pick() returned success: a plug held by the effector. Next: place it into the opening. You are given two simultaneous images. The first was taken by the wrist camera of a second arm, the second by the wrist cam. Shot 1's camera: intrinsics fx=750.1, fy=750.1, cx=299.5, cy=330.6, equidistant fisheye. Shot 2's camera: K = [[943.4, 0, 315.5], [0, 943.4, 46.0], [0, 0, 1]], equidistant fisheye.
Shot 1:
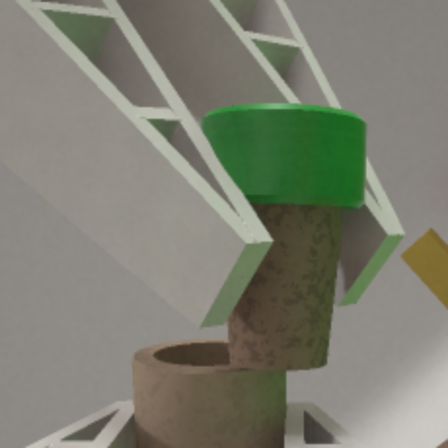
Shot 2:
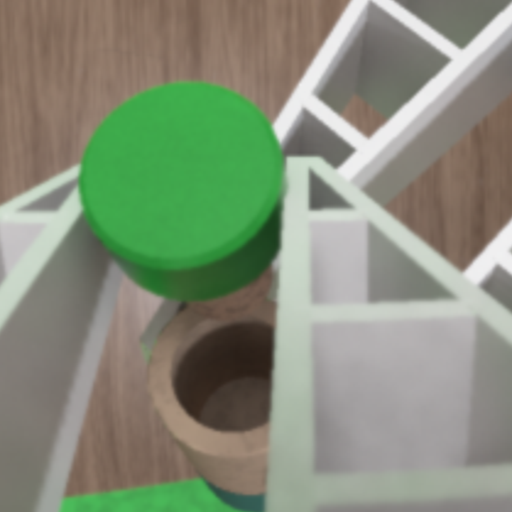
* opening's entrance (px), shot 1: [208, 353]

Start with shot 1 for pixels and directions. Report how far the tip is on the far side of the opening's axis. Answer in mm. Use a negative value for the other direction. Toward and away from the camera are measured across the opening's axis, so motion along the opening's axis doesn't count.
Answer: -11

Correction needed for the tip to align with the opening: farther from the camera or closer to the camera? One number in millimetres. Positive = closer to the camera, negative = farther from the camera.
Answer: -11
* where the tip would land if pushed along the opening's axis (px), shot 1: [278, 366]

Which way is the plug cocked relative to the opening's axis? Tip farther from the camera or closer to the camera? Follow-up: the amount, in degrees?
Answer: closer, 4 degrees

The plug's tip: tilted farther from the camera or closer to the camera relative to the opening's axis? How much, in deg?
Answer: closer, 4 degrees
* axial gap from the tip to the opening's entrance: 1 mm
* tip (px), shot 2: [225, 275]
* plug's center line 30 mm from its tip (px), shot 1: [282, 171]

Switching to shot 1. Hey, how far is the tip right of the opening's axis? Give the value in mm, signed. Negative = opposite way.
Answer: 11
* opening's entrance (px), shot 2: [233, 372]
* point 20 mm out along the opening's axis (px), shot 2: [220, 331]
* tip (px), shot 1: [278, 362]
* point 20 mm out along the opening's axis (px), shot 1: [206, 236]
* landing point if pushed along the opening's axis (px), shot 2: [225, 276]
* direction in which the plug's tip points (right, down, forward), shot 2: [0.07, 0.55, 0.83]
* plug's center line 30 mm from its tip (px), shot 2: [190, 196]

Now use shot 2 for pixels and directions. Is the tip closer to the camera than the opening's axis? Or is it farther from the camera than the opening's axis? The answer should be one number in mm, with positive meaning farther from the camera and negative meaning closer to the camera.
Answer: 16

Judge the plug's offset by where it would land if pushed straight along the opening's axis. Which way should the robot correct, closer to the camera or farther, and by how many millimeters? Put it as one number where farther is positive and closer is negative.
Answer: -16 mm

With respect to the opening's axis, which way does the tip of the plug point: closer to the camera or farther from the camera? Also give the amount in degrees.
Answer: farther, 1 degree
